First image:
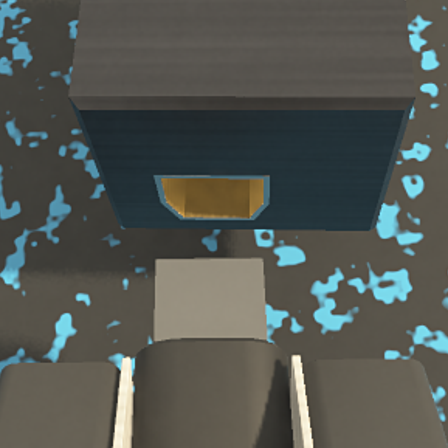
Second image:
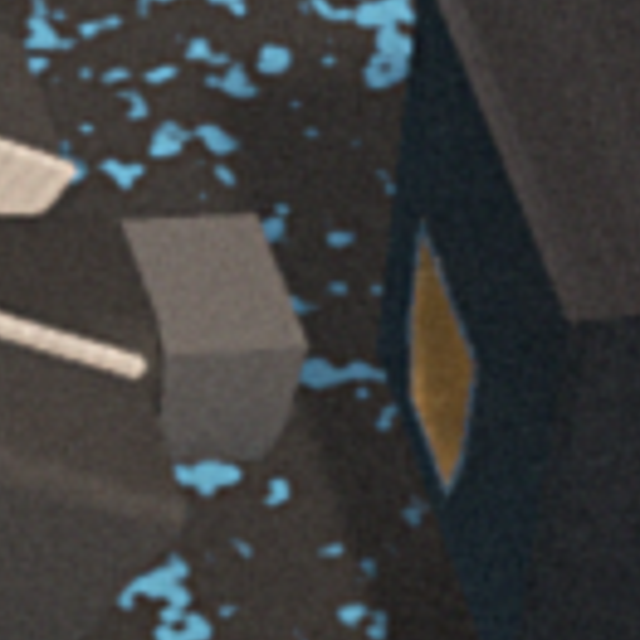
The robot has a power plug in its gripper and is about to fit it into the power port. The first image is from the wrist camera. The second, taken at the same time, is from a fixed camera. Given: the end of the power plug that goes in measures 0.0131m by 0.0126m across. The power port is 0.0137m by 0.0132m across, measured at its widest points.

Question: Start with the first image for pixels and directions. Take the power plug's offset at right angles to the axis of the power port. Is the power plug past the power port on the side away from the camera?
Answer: No

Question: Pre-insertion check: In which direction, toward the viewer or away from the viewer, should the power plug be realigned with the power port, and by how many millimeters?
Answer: Away from the viewer, 4.2 mm

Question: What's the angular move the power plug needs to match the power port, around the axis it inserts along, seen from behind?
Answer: 3 degrees counterclockwise

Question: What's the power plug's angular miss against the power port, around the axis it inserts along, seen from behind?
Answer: 3 degrees clockwise

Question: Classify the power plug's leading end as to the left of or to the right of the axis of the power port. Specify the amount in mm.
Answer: left, 0.3 mm

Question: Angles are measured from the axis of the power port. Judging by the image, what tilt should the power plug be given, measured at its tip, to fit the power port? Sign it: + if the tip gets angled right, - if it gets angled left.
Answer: 3°

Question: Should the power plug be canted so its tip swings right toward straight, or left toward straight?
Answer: Right

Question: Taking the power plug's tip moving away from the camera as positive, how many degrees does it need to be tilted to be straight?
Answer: -8°

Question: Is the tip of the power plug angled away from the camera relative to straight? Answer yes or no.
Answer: yes
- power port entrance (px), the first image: [214, 198]
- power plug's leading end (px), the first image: [209, 281]
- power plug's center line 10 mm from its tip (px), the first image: [211, 361]
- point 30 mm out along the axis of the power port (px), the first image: [207, 436]
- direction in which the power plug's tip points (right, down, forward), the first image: [0.00, -0.79, 0.62]
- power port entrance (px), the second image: [438, 370]
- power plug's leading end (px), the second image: [265, 347]
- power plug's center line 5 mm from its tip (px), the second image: [195, 351]
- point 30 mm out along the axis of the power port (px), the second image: [14, 422]
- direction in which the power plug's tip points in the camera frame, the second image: [0.93, -0.11, 0.35]
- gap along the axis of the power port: 12.7 mm
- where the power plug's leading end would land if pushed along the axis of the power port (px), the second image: [444, 326]
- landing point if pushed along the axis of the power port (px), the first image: [212, 186]

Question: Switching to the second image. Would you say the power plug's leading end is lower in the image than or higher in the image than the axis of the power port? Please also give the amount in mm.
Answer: higher, 3.0 mm

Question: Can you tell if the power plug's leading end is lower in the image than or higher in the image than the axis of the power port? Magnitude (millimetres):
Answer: higher, 3.0 mm
